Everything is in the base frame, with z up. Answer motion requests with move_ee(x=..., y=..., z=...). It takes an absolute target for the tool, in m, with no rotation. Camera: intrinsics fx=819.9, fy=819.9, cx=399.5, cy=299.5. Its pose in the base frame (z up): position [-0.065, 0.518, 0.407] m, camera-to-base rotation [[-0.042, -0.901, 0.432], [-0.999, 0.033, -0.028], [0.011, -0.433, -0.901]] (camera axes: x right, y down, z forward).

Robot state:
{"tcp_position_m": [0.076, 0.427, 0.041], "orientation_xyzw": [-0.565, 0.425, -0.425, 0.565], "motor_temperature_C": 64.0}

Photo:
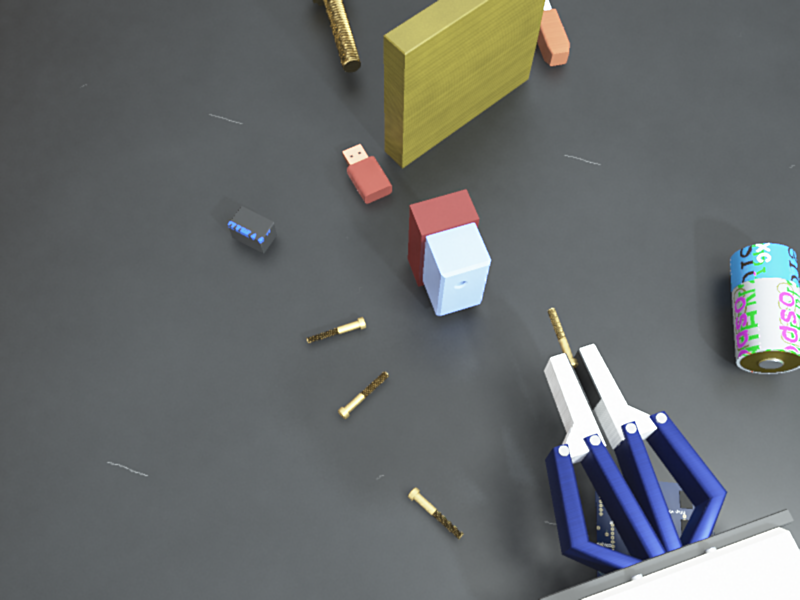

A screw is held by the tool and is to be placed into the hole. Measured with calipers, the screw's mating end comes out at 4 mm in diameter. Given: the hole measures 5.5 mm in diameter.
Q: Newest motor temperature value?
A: 64.0 C
